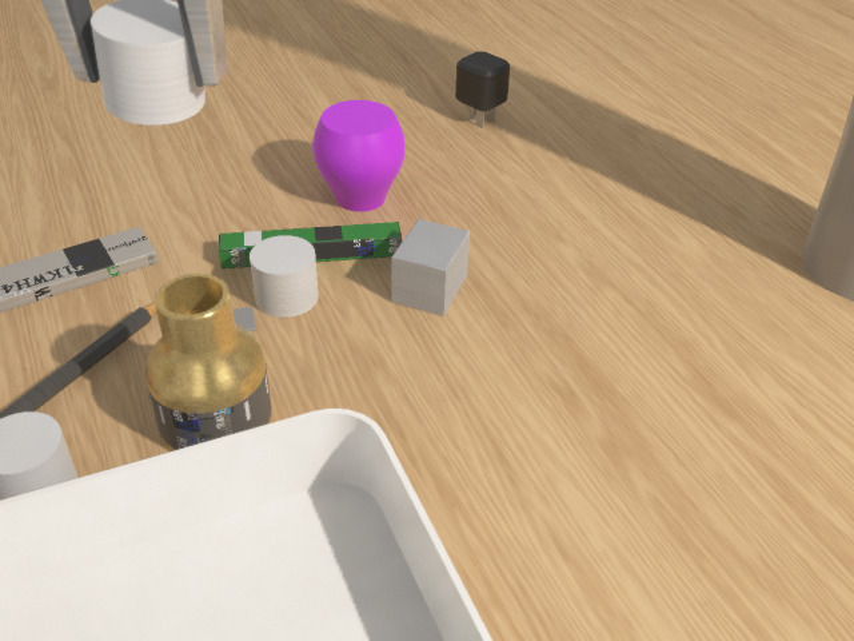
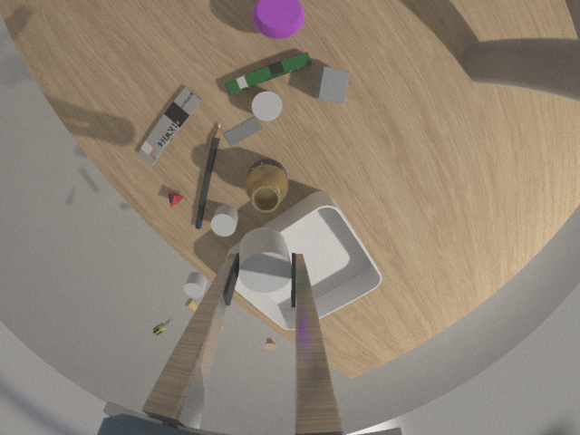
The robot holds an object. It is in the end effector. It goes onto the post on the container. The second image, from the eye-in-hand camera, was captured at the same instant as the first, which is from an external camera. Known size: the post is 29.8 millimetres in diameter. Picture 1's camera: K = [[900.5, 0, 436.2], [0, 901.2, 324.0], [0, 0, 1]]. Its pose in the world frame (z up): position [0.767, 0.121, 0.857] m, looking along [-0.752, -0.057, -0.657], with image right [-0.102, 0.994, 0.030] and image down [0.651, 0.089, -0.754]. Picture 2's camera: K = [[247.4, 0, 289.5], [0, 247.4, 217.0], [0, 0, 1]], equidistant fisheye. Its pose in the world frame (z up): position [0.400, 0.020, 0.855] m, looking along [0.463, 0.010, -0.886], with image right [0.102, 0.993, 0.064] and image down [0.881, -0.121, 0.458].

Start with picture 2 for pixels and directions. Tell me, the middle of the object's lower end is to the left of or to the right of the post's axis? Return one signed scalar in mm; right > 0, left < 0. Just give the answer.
0.0
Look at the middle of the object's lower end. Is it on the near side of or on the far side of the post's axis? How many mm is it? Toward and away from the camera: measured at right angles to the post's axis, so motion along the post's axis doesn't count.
0.0 mm
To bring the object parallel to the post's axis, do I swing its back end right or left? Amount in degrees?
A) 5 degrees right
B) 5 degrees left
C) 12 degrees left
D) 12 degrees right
B
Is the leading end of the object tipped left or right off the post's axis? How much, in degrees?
5 degrees left
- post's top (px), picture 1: [192, 295]
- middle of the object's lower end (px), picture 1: [155, 99]
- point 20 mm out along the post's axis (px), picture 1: [184, 255]
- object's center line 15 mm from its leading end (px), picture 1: [150, 59]
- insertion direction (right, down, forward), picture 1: [-0.03, 0.75, 0.66]
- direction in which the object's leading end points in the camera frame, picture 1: [-0.11, 0.73, 0.68]
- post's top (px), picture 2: [265, 199]
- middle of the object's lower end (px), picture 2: [263, 247]
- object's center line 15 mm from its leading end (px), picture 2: [264, 260]
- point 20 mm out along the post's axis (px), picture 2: [265, 207]
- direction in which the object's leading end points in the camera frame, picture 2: [-0.15, -0.47, 0.87]
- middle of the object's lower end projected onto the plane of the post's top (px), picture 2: [265, 199]
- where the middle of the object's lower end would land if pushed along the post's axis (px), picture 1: [192, 295]
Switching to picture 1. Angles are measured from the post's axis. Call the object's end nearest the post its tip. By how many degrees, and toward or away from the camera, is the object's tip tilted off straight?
3 degrees, away from the camera.
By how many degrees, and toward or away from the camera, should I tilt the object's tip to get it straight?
3 degrees, toward the camera.
